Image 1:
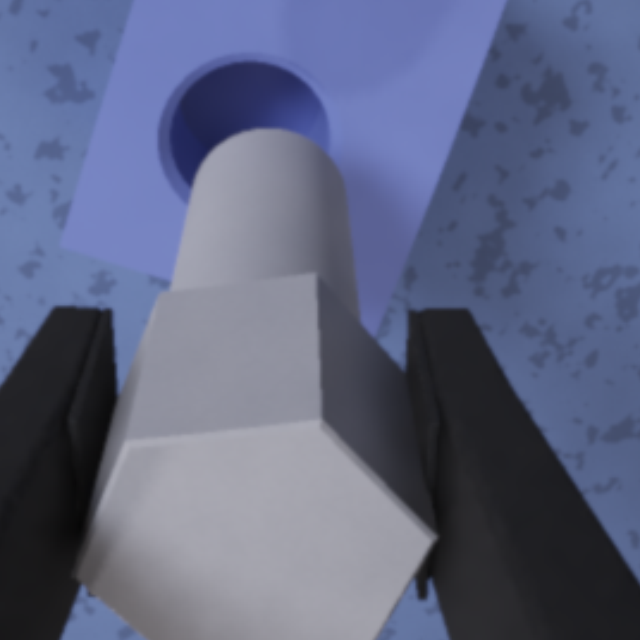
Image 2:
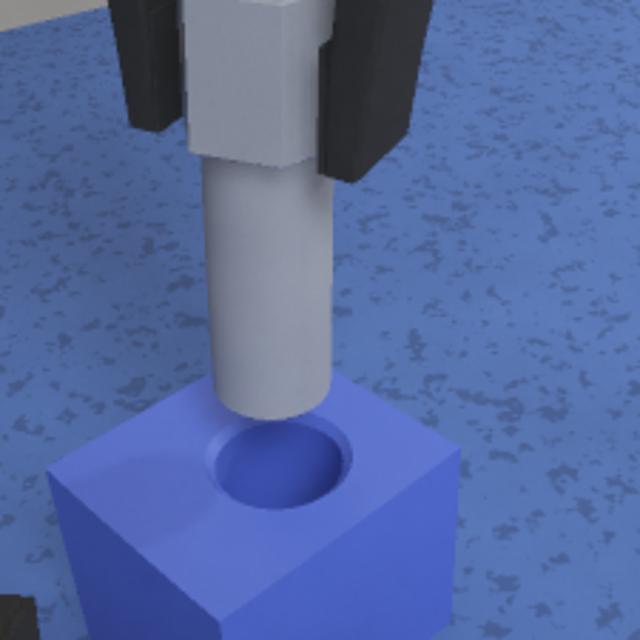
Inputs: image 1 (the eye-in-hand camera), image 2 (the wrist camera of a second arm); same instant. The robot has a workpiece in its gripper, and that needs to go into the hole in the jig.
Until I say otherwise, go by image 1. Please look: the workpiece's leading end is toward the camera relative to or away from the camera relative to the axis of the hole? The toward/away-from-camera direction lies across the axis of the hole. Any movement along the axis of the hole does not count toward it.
away
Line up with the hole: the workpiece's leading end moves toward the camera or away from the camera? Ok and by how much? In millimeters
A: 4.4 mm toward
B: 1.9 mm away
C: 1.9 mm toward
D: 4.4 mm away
A
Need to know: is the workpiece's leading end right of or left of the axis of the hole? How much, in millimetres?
right, 3.0 mm
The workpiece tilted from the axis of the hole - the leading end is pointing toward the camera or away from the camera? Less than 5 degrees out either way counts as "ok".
ok
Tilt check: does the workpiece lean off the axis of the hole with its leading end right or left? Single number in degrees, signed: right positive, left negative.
+2.1
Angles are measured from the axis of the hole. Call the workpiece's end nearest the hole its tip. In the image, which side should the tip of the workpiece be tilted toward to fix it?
Left
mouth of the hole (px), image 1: (250, 142)
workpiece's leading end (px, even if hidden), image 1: (269, 196)
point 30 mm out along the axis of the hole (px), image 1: (250, 208)
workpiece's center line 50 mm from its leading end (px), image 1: (261, 352)
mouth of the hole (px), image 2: (278, 457)
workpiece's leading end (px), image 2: (271, 388)
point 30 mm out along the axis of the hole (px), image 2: (269, 343)
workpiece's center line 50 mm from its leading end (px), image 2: (267, 175)
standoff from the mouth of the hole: 14.4 mm
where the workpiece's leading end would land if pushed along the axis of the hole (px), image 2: (276, 440)
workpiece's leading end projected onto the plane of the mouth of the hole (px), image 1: (268, 166)
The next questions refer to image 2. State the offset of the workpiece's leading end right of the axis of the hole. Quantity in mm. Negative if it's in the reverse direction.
-0.2
